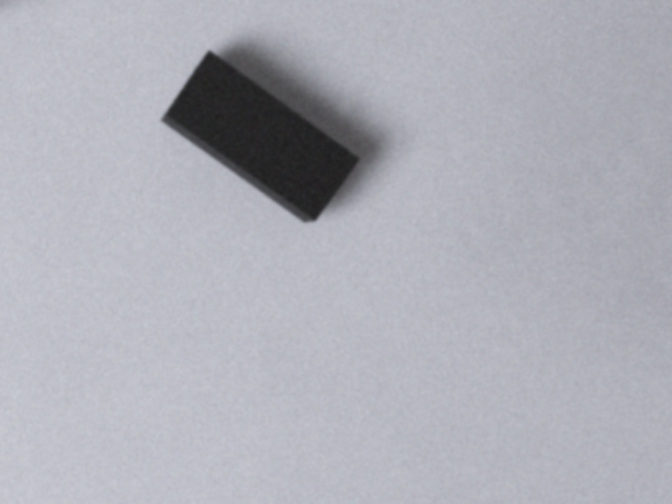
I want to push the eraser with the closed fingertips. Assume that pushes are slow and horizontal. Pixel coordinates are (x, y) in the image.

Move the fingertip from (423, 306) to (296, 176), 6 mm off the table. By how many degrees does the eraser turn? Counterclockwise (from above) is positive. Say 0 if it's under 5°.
0
